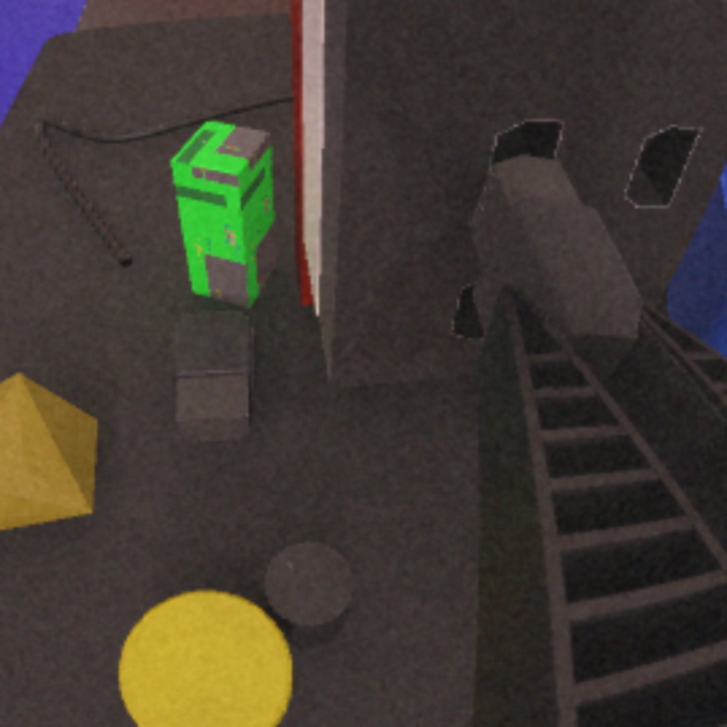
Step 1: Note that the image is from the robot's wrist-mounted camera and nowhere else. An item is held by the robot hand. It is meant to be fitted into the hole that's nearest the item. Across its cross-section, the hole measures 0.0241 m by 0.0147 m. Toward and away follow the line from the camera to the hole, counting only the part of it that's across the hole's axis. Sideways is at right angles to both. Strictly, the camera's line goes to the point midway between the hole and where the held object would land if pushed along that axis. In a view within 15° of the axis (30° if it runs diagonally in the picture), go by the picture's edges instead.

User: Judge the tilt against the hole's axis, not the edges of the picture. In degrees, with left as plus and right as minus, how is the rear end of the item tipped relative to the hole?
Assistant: +1.9°
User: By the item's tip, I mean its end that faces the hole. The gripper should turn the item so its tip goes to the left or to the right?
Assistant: So the tip goes to the left.
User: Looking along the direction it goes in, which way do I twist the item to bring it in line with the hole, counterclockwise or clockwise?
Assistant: Twist it 8.9° counterclockwise.
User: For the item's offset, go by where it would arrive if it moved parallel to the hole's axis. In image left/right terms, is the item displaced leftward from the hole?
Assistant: Yes
